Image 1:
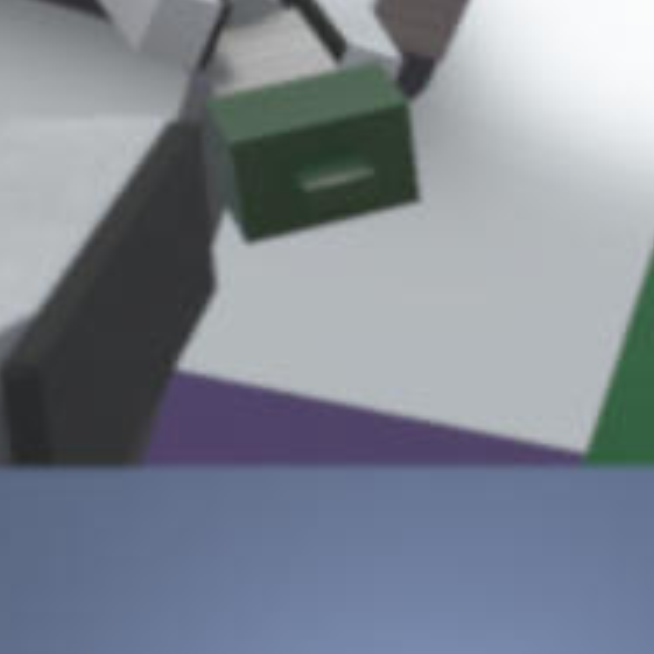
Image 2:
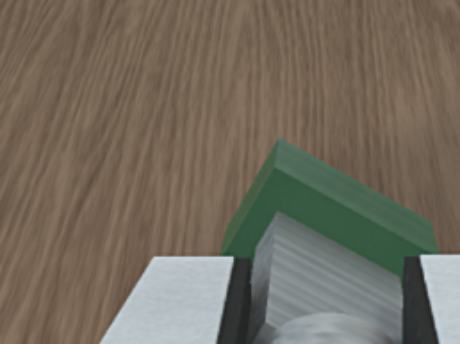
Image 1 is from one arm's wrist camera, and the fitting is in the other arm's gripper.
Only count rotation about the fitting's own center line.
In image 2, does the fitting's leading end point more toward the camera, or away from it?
away
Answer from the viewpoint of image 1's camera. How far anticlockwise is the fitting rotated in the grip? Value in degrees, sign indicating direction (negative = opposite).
30
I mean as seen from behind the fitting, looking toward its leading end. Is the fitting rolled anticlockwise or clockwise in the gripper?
clockwise
